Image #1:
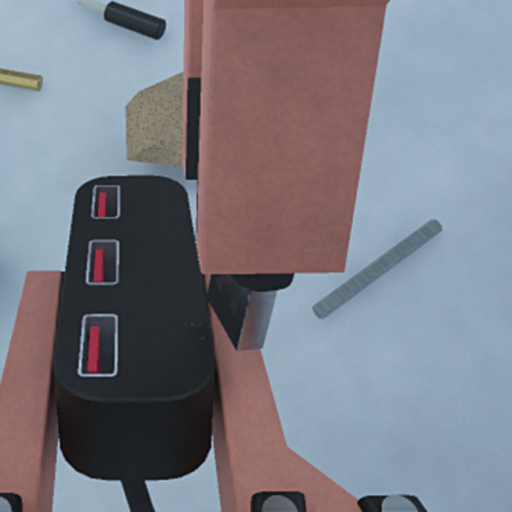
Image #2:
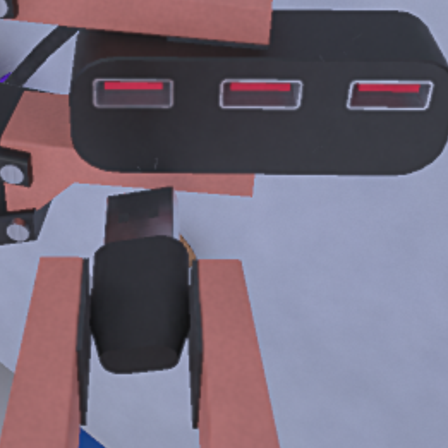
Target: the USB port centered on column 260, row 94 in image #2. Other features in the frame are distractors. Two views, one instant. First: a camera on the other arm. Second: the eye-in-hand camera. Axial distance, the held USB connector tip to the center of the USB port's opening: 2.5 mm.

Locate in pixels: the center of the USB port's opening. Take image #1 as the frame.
x=103, y=261
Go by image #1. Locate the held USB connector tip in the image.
x=233, y=322
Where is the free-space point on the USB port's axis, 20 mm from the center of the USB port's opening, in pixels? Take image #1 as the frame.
x=99, y=164
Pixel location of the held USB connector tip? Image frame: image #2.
x=142, y=198
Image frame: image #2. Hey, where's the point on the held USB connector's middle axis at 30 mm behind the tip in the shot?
x=139, y=354
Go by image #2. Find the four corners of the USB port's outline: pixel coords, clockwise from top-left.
x=223, y=81, x=300, y=82, x=297, y=106, x=221, y=106
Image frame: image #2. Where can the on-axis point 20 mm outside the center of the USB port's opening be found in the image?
x=276, y=174
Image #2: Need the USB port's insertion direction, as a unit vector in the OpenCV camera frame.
[0.04, -0.54, 0.84]
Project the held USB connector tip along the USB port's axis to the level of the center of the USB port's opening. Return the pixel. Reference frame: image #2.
x=142, y=188
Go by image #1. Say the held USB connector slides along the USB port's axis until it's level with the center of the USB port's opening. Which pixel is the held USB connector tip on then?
x=232, y=334
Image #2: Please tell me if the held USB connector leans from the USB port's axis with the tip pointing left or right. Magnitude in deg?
right, 2°
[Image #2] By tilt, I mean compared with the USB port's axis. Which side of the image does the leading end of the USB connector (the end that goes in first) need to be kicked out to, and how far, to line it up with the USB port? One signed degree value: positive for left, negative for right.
2°
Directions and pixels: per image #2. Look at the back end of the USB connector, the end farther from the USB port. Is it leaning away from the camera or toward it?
Away
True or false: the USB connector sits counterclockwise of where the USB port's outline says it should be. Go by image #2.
True.
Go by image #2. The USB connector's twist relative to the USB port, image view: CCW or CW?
CCW
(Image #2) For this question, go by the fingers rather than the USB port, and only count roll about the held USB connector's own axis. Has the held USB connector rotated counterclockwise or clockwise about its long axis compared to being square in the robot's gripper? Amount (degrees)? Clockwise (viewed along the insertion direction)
counterclockwise, 16°
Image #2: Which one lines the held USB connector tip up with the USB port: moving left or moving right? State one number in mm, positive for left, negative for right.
-21.4
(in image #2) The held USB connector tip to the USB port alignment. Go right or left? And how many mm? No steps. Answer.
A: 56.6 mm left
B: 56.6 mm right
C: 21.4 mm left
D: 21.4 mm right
D
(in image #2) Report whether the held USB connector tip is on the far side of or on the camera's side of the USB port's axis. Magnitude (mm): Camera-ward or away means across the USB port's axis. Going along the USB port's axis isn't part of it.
far side, 18.6 mm
